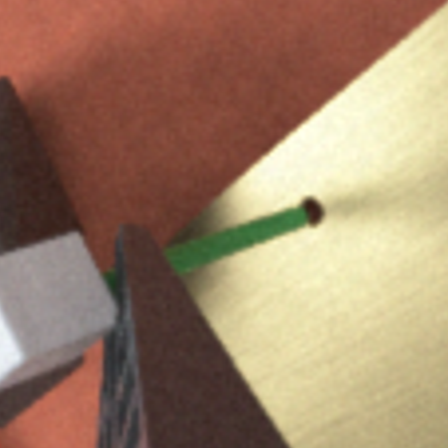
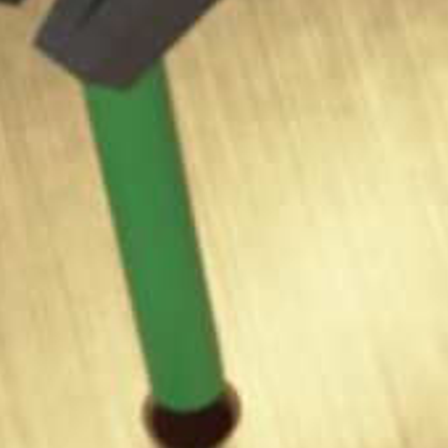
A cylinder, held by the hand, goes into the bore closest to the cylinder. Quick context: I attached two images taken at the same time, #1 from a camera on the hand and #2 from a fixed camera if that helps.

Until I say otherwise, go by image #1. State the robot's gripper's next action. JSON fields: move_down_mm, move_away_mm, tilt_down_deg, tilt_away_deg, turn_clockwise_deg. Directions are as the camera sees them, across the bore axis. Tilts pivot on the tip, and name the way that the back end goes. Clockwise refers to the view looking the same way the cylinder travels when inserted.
{"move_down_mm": -0.1, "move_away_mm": -0.1, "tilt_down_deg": 0, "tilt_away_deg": 0, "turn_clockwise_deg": 0}
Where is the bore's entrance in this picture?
(311, 211)
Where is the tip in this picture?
(297, 217)
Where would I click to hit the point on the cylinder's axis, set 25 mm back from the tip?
(197, 253)
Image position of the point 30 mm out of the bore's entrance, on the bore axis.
(191, 254)
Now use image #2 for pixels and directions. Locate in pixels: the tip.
(186, 377)
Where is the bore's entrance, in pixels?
(191, 411)
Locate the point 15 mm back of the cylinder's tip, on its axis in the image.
(153, 219)
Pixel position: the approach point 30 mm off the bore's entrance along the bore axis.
(124, 86)
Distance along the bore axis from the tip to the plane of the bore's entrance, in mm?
3.7 mm
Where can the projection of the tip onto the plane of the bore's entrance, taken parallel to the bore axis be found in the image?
(194, 413)
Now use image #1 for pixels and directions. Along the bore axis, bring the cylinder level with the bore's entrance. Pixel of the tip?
(310, 212)
